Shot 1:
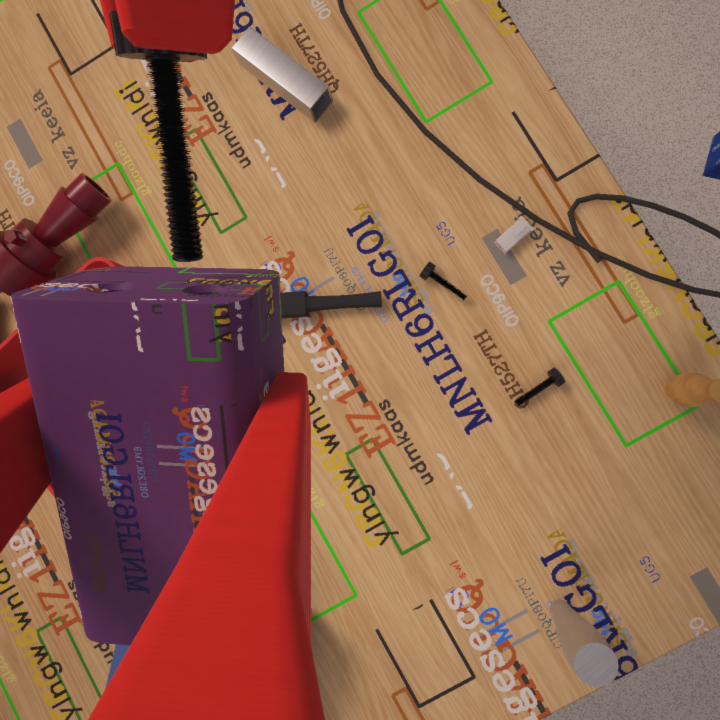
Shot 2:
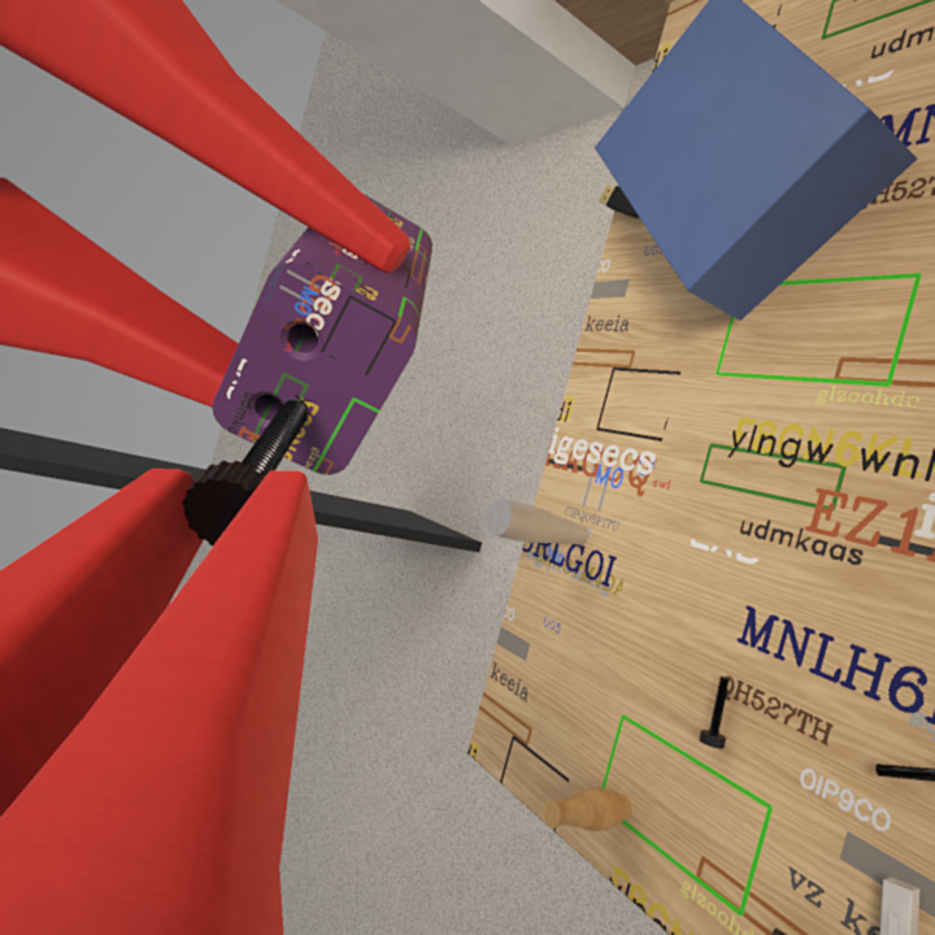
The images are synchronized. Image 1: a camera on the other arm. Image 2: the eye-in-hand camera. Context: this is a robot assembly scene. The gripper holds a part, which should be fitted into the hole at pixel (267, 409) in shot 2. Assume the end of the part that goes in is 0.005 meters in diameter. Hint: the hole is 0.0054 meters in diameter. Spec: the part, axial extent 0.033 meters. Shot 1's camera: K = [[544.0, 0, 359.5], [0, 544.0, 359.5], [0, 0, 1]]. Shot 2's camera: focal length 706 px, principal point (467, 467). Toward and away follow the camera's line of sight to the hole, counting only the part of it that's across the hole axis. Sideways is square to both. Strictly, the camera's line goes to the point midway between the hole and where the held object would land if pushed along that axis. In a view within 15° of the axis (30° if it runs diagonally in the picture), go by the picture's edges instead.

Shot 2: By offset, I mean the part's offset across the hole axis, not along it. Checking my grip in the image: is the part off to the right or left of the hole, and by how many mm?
Right, 4.4 mm
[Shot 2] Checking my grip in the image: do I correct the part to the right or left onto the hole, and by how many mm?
Left, 4.4 mm
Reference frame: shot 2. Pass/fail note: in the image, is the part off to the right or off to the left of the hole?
Off to the right
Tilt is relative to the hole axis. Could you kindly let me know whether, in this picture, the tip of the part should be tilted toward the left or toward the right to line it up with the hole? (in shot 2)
The tip should be tilted toward the left.
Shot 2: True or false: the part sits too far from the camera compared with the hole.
False
